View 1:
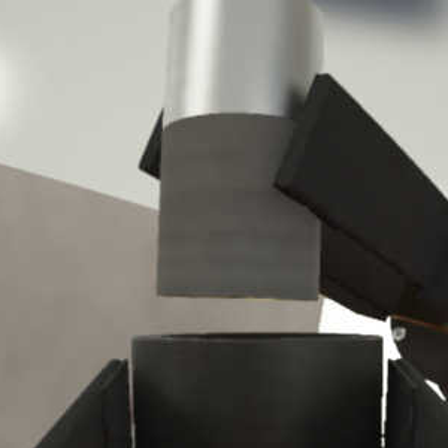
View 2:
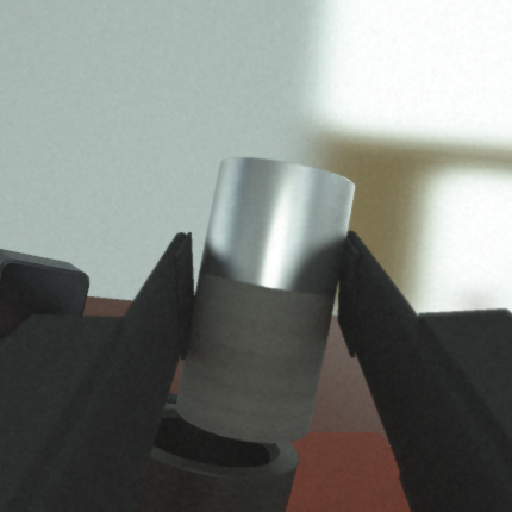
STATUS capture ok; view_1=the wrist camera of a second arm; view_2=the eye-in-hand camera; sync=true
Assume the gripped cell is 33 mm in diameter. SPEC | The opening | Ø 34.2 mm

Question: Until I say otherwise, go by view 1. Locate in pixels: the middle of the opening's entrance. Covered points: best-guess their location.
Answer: (257, 335)
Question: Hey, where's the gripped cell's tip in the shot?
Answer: (237, 298)
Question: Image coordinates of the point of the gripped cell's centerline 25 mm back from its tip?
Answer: (241, 177)
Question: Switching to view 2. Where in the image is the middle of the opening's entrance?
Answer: (205, 435)
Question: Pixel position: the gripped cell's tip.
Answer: (242, 419)
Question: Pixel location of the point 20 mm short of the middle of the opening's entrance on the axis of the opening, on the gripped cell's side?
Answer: (222, 361)
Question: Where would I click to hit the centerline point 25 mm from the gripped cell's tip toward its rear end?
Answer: (260, 321)
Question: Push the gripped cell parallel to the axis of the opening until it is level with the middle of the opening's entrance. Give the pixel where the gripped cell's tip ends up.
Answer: (236, 445)
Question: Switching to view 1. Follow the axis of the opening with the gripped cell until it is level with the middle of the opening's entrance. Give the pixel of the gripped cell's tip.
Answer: (237, 334)
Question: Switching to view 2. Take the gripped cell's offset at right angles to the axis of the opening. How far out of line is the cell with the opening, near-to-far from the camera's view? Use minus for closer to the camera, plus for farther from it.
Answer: -3 mm
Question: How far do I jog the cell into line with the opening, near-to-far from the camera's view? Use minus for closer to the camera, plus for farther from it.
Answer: +3 mm
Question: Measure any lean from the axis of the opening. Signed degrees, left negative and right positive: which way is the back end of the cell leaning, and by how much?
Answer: -2.4°
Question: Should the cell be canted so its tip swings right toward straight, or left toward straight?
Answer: Left
